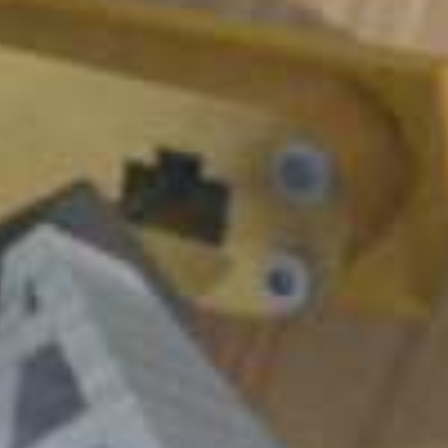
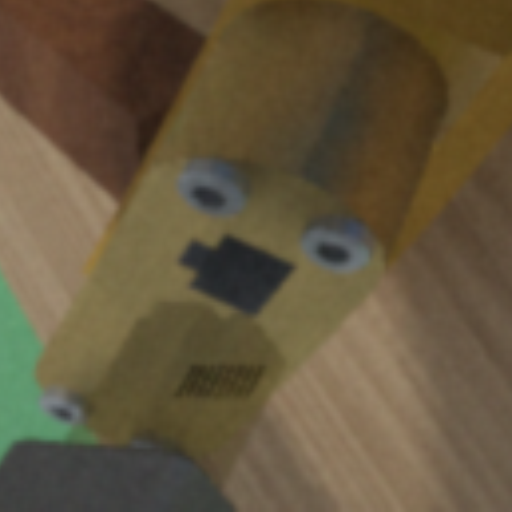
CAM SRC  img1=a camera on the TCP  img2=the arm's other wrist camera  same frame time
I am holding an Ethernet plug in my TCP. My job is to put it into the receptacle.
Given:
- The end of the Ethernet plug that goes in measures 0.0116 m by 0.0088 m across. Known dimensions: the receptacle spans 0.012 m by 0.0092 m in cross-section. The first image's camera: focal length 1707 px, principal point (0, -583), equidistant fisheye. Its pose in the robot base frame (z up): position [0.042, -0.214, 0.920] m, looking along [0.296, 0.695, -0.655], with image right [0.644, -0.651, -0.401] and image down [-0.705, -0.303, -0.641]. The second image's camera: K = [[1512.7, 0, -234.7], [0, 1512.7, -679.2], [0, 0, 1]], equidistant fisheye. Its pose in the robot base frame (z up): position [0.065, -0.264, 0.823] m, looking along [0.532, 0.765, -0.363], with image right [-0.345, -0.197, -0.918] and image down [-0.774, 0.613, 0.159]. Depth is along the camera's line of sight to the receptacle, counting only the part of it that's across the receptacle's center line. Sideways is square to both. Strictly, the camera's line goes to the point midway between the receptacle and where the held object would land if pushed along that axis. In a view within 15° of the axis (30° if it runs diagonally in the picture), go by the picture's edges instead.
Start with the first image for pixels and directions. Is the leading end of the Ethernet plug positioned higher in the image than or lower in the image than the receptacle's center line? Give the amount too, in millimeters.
lower, 3.1 mm

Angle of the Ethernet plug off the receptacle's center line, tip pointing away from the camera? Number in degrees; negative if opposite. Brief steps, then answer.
Tip at (175, 238)
10 mm back along its center line: (130, 268)
If it were straight, that would be at (125, 269)
The difference has a component of 4.3 px nearer to the camera
At about 9.29 px/mm, that's 4.3 / 9.29 = 0.5 mm
Its tail end leans asin(0.5 / 10) = 3° that way, so its tip points further from the camera
Answer: 3

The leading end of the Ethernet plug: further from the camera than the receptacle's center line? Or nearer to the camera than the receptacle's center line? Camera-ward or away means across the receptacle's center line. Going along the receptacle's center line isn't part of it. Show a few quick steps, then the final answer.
The first image: tip at (175, 238), receptacle at (173, 202)
The second image: tip at (213, 338), receptacle at (240, 277)
Let g be the gap along the axis, d the offset away from the first image's camera, and s the offset downward in the first image
s ≈ 3.1 mm
In the first image it looks 1.6 mm out along the axis: 0.52 g + 0.85 d - 0.01 s = 1.6
In the second image it looks 5.6 mm out along the axis: 0.88 g + 0.38 d - 0.29 s = 5.6
Solving: g = 8.9 mm, d = -3.5 mm
Answer: nearer

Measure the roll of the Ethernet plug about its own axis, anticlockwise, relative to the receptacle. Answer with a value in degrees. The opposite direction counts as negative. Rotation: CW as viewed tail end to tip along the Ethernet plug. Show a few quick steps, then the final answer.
Across its tip, its midline runs from (138, 191) to (212, 285)
Matched to the receptacle, that would run from (120, 224) to (232, 251)
So it's rolled about 42° clockwise
Answer: -42

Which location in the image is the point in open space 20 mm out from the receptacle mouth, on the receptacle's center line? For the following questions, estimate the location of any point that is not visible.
(74, 261)

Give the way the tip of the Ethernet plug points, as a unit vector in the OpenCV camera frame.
[0.49, 0.14, 0.86]

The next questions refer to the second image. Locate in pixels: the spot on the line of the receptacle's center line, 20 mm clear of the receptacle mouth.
(141, 462)

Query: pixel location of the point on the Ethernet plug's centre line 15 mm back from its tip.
(130, 482)

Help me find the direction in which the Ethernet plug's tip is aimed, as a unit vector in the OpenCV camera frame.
[0.57, -0.36, 0.74]

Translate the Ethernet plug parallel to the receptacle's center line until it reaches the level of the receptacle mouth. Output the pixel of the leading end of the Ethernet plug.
(255, 254)

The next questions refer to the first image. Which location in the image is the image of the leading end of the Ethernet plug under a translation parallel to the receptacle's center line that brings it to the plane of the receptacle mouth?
(216, 212)
